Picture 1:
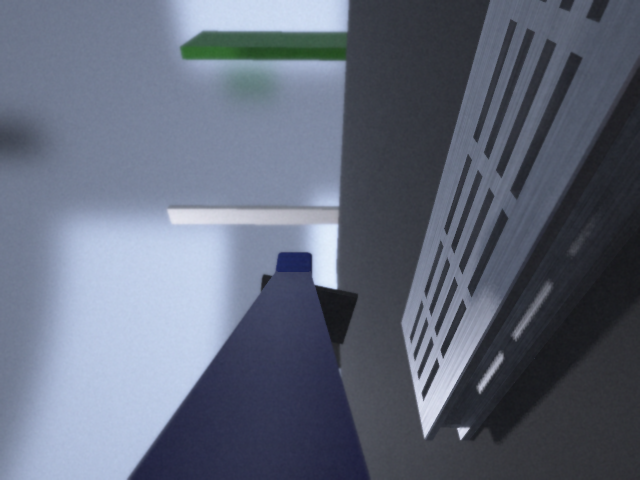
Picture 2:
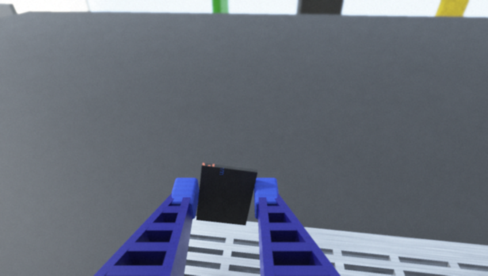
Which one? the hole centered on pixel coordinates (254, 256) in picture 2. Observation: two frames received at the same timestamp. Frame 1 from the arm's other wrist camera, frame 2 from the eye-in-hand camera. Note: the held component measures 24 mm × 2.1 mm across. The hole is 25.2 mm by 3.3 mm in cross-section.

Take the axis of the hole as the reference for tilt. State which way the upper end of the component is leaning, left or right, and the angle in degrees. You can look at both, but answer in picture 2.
Right, 9 degrees
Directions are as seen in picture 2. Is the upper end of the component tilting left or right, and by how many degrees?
Right, 9 degrees
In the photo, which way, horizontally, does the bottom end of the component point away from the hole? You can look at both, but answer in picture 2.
Left
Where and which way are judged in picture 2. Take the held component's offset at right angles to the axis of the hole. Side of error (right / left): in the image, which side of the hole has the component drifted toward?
Left
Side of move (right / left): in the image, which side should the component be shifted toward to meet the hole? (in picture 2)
Right
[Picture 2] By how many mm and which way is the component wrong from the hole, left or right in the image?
16.6 mm left
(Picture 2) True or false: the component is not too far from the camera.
False
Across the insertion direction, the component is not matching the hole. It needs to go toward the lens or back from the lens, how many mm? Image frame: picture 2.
Toward the lens, 2.3 mm.
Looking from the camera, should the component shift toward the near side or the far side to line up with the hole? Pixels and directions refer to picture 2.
Near side
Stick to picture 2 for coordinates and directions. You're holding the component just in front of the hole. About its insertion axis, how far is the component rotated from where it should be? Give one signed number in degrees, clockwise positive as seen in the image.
-7°
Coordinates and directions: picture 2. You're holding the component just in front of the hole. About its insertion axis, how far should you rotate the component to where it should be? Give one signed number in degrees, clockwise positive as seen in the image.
+7°
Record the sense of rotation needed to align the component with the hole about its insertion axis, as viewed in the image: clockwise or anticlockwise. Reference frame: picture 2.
clockwise
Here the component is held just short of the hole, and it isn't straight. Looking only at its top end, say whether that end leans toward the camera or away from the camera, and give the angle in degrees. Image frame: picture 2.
Away from the camera, 7°
